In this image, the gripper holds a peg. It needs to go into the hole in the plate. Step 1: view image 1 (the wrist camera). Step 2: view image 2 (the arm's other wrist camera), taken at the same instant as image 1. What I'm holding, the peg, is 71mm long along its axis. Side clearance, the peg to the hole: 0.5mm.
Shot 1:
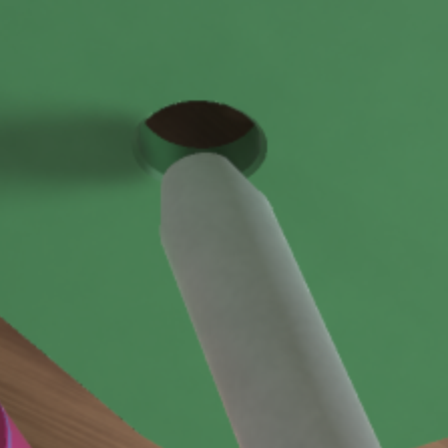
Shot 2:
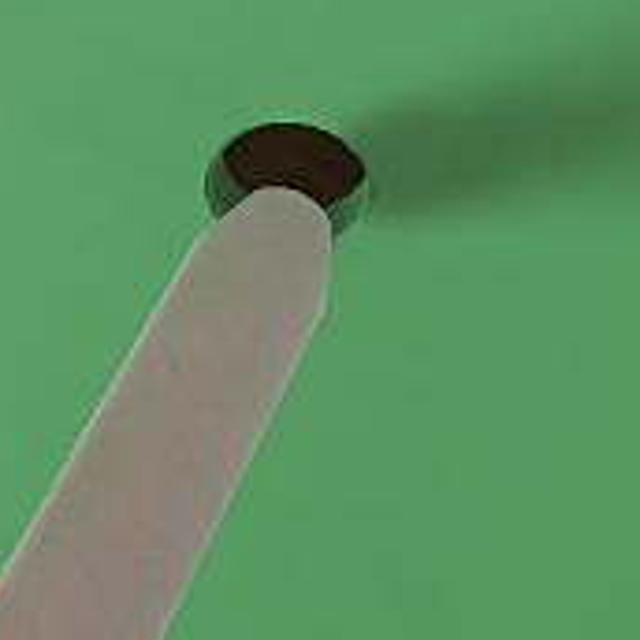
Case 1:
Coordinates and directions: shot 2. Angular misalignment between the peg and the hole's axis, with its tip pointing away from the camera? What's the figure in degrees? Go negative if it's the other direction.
-8
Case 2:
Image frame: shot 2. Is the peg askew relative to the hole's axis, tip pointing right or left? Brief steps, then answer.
Tip at (286, 223)
30 mm back along its center line: (88, 592)
If it were straight, that would be at (226, 582)
The difference has a component of 137.0 px left
At about 19.75 px/mm, that's 137.0 / 19.75 = 6.9 mm
Its tail end leans asin(6.9 / 30) = 13° that way, so its tip points right
Answer: Right
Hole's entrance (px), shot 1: (200, 147)
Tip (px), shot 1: (197, 179)
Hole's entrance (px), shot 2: (288, 190)
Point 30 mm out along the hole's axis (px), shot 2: (230, 529)
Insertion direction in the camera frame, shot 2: [0.24, -0.62, 0.75]
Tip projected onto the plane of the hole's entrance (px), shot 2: (292, 189)
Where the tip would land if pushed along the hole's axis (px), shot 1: (197, 147)
